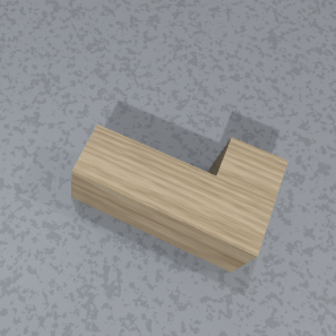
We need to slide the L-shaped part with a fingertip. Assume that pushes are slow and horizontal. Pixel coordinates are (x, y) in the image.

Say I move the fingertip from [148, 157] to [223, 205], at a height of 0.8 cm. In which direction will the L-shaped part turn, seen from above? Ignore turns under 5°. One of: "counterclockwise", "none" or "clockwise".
clockwise
